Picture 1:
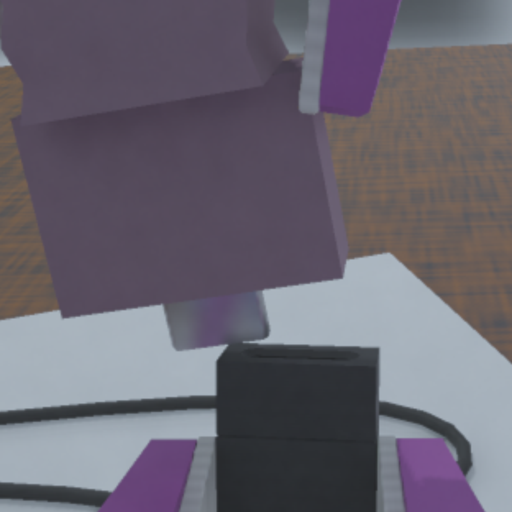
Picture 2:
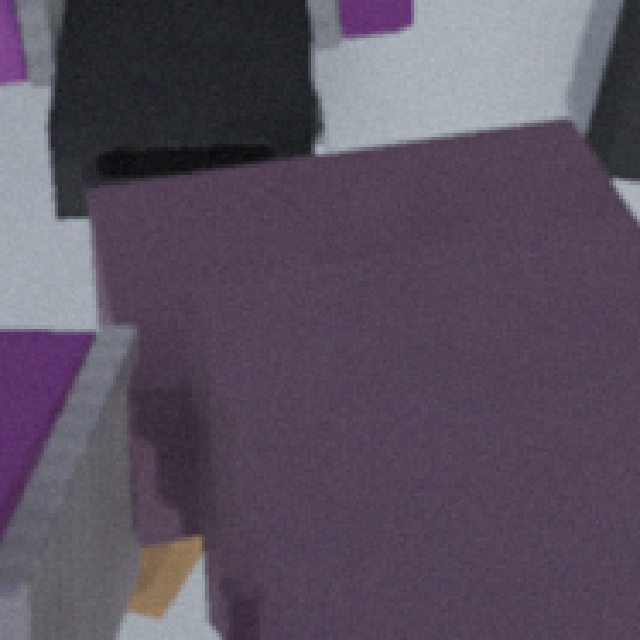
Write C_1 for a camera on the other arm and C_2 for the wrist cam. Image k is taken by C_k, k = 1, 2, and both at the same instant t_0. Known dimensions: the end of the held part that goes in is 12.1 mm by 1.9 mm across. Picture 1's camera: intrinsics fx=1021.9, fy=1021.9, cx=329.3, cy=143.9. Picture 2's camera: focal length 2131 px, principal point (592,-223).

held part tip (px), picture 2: (317,166)
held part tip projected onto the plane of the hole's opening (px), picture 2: (317,155)
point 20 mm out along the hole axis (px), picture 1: (301,185)
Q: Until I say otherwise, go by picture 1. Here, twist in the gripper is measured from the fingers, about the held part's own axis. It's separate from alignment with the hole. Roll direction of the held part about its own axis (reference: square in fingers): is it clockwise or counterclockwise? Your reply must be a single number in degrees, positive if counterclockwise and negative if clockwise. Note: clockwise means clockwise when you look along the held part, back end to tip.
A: +2
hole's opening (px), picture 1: (300,354)
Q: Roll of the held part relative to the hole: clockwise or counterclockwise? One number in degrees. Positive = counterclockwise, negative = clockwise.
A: 0
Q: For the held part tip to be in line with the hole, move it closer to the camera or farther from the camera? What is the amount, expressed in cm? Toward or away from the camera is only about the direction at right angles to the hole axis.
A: closer, 0.11 cm
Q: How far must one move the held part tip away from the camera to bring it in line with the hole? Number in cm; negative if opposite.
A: -0.11
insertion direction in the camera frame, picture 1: [-0.01, 1.00, 0.07]
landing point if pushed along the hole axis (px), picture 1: (222,352)
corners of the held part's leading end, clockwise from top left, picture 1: (178,345), (269,332), (266,339), (174,351)
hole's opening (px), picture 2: (184,166)
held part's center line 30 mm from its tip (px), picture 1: (167,97)
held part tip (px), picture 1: (222,342)
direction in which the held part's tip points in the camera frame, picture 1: [0.18, 0.96, 0.22]
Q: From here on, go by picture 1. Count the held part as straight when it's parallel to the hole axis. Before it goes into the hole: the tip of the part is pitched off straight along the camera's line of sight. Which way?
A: Away from the lens
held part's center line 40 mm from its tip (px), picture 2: (458,511)
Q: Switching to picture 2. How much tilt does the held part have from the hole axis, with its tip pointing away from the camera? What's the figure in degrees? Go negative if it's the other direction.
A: +10
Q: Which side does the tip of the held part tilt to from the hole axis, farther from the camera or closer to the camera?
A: farther
